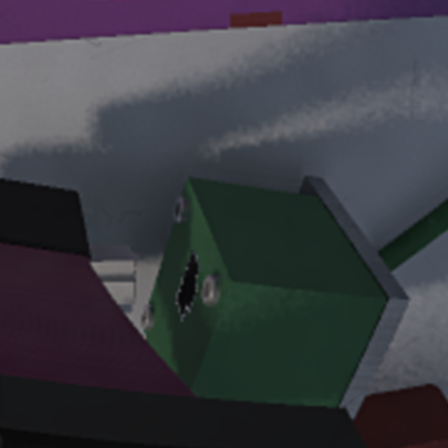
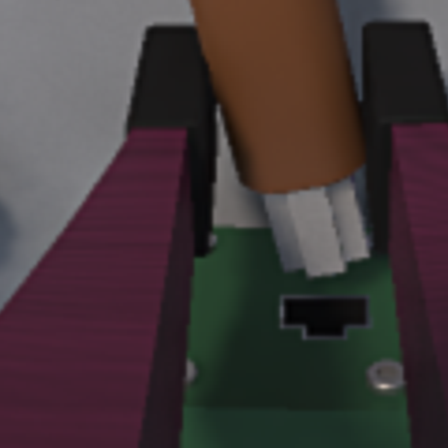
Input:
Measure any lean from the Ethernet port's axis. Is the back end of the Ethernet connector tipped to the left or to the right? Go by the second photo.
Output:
left
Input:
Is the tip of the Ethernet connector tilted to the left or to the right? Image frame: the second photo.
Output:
The tip is tilted to the right.
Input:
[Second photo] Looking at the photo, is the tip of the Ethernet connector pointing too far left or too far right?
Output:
It's pointing too far right.
